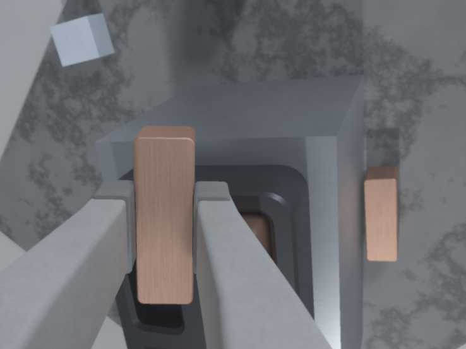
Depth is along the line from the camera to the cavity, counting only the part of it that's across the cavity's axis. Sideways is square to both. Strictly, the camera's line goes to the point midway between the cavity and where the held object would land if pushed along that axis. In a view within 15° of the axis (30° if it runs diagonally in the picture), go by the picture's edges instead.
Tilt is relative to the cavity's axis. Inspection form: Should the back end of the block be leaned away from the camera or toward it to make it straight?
The back end should be leaned 19° away from the camera.
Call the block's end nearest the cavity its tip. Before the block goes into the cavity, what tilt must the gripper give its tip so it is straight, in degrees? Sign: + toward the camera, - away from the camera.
+19°
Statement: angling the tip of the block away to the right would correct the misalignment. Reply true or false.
true
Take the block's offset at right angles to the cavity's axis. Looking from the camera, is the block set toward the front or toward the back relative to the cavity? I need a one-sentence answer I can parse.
It is set toward the front.
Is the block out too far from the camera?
No
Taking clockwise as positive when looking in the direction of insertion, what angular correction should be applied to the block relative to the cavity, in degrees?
-7°
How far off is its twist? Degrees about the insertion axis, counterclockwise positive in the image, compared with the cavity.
-7
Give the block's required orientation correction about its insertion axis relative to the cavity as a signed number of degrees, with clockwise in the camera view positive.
-7°
